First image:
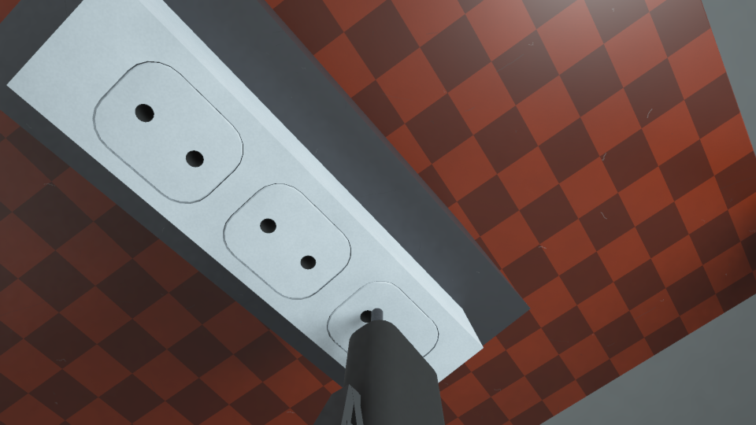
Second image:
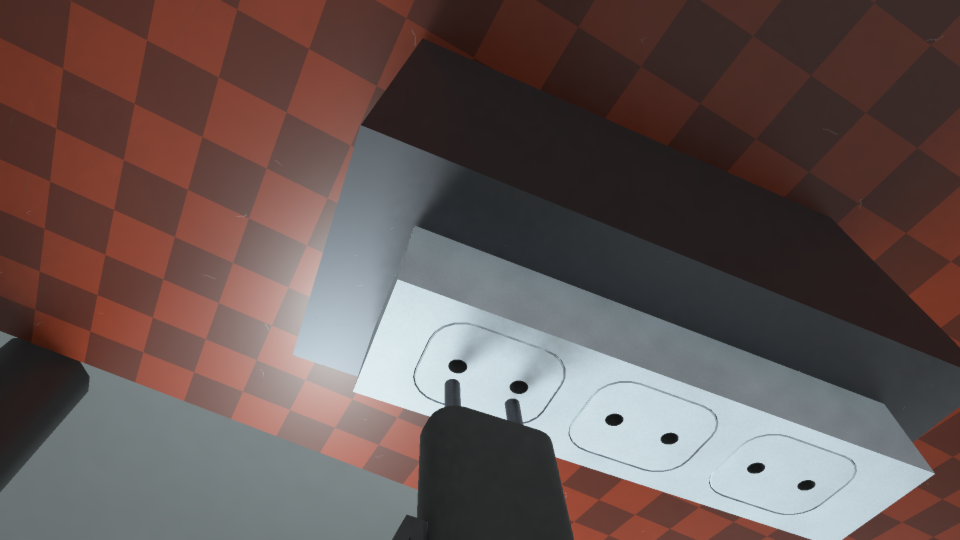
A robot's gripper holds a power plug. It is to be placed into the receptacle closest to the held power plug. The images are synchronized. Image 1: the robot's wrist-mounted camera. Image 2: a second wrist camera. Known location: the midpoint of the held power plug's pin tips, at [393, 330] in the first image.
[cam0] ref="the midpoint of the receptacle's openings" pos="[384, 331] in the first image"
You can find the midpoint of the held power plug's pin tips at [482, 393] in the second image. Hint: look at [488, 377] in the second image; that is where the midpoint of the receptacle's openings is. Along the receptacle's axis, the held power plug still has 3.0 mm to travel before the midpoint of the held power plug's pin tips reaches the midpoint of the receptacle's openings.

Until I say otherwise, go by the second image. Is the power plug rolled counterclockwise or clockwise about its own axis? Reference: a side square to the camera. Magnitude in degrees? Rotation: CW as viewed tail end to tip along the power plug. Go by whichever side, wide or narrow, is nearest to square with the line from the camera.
Clockwise, 30 degrees

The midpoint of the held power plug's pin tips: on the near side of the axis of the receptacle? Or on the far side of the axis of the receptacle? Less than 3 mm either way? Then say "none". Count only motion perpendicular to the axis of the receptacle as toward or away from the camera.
Far side

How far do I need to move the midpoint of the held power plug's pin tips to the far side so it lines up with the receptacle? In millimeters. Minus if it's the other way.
-3.7

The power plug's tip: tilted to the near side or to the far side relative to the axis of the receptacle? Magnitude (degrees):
Far side, 4 degrees

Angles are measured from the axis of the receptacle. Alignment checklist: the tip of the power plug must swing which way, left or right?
right

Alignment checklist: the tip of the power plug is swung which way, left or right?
left

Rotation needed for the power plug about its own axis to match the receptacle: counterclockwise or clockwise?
Counterclockwise
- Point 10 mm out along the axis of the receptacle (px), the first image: [387, 348]
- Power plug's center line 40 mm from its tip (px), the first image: [394, 411]
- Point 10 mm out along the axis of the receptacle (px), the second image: [486, 403]
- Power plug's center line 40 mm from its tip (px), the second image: [494, 516]
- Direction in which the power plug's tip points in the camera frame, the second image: [-0.06, -0.50, 0.86]
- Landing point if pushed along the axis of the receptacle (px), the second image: [483, 385]
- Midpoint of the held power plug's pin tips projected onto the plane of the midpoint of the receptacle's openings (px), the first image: [391, 325]
